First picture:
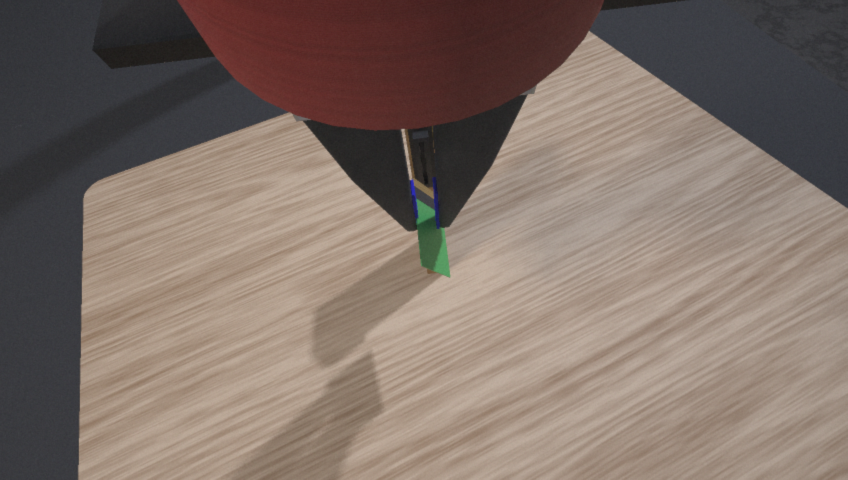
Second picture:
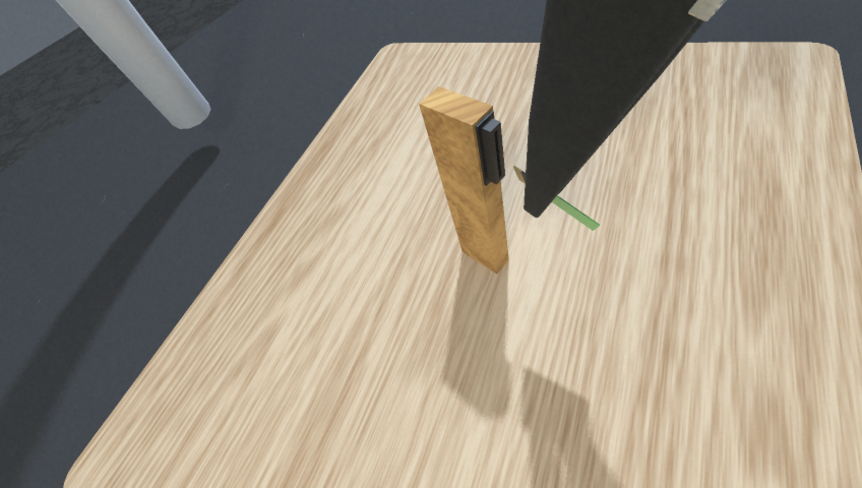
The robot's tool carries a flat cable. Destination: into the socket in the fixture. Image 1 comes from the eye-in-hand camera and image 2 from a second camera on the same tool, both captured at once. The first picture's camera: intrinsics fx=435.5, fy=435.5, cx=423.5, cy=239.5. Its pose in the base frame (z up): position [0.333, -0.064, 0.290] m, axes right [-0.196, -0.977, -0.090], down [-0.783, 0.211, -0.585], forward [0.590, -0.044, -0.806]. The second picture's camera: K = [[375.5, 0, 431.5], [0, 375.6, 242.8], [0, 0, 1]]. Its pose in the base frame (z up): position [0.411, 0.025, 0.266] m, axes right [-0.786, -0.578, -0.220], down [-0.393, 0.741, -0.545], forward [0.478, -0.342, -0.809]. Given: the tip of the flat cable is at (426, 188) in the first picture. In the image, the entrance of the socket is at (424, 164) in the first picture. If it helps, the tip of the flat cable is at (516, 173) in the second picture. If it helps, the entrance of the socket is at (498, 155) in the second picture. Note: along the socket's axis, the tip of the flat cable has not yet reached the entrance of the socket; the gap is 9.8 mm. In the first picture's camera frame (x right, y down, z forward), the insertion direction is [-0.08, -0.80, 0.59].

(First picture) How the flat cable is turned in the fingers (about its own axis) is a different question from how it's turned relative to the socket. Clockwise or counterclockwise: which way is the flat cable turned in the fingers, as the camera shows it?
counterclockwise
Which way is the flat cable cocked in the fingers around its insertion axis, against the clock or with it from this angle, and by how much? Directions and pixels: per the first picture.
Against the clock, 27°
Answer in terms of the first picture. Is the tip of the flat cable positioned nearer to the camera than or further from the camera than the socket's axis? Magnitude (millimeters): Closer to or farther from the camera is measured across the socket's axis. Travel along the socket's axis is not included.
further, 6 mm
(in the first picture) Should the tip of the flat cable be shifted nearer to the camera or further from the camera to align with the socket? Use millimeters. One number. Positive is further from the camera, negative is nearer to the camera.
-6
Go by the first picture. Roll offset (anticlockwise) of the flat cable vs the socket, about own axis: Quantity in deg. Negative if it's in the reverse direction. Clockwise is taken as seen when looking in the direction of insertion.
26
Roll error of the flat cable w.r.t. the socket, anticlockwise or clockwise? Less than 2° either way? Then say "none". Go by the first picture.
anticlockwise
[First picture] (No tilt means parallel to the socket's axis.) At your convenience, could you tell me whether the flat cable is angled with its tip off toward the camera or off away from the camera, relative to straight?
Toward
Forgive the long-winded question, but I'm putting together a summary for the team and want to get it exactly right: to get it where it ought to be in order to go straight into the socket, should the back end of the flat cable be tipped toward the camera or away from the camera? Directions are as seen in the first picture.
Toward
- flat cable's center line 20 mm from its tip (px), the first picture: (431, 226)
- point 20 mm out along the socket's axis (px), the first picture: (427, 195)
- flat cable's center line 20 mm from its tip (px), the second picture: (553, 198)
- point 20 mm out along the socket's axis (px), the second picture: (536, 172)
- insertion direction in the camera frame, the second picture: [-0.72, -0.47, 0.51]
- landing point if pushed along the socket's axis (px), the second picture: (499, 165)
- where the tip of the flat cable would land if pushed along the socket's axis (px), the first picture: (425, 173)
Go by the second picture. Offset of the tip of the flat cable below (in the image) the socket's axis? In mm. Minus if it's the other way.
4
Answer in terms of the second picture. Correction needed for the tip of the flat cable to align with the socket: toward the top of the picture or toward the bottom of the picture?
up
